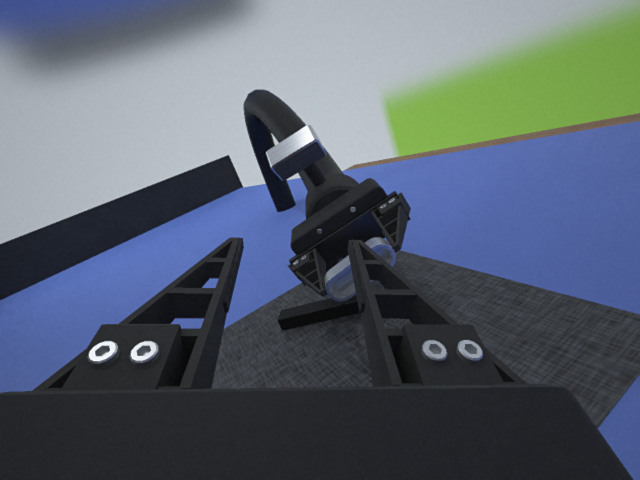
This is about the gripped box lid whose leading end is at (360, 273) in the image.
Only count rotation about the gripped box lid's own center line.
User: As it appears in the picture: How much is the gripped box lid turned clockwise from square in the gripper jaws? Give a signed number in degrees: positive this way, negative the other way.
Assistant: -4.7
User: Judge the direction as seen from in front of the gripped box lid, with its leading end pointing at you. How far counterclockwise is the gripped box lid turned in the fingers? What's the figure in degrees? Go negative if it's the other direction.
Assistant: 4.7
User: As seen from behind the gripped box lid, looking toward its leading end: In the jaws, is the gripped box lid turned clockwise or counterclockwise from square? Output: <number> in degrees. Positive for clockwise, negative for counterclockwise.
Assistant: 4.7
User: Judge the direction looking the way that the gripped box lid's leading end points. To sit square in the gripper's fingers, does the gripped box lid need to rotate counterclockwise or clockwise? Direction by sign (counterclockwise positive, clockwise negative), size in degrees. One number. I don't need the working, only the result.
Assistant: 4.7
